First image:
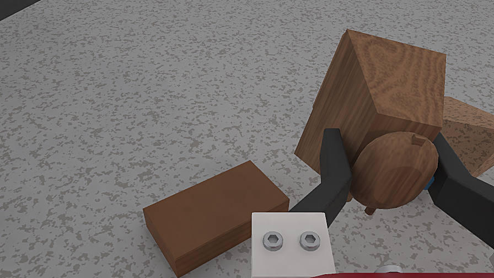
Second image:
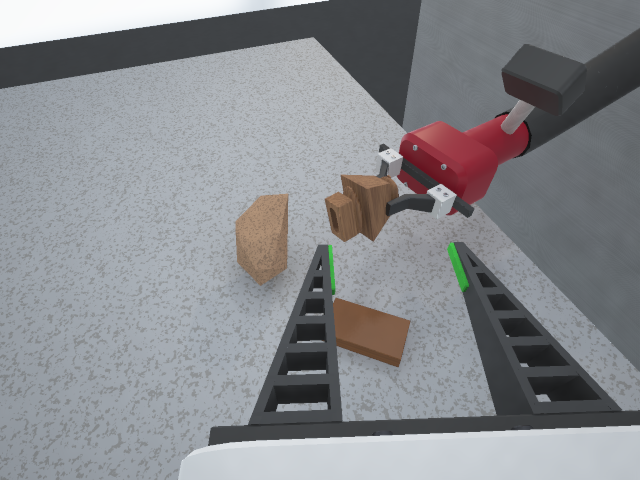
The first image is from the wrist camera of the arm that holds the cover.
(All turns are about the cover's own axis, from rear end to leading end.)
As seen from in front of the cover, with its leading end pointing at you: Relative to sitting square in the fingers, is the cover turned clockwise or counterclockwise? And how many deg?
14 degrees counterclockwise
